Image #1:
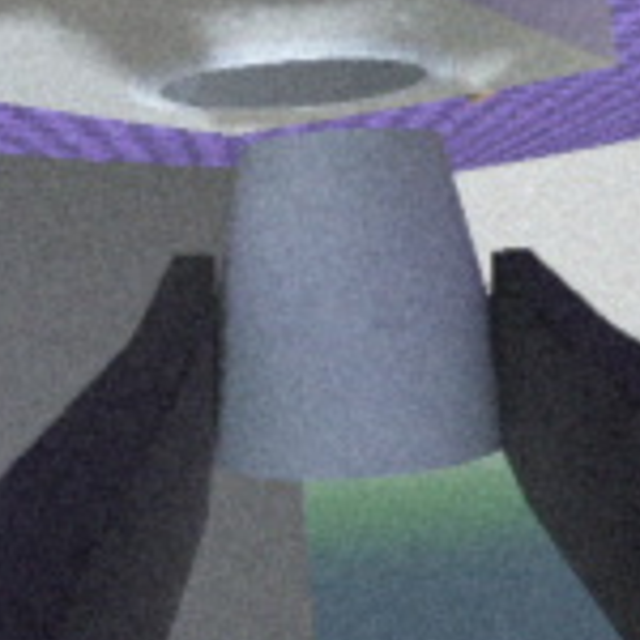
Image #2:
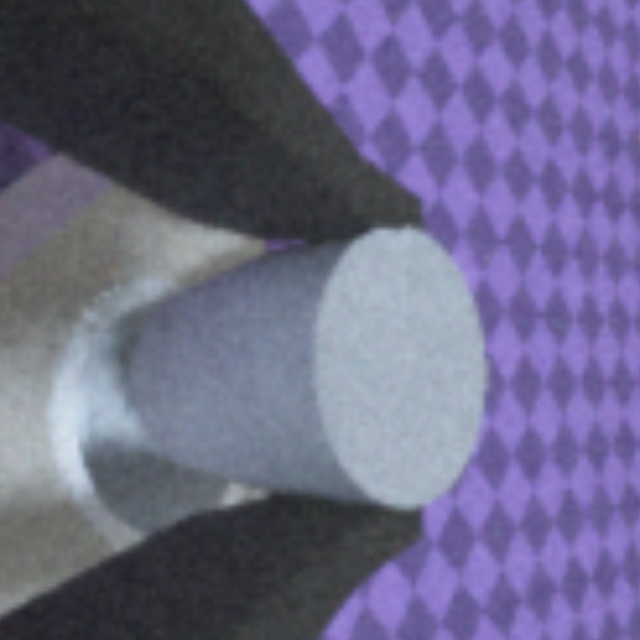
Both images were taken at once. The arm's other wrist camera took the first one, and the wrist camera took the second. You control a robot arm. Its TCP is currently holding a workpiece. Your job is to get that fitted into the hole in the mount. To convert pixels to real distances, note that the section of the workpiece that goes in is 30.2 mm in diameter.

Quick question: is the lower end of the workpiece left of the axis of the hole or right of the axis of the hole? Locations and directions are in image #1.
Right
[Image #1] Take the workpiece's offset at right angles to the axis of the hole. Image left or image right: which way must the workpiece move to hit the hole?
Image left
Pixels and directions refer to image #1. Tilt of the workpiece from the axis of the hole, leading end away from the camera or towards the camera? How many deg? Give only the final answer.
1 degree away
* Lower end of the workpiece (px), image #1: (341, 145)
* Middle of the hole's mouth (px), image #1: (293, 87)
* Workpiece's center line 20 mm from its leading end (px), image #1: (351, 320)
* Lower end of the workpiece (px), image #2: (197, 379)
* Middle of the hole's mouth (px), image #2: (163, 419)
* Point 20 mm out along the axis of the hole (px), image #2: (270, 412)
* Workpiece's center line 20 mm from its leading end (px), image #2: (308, 372)
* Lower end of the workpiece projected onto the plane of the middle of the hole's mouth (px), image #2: (161, 382)
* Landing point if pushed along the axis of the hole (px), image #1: (336, 83)
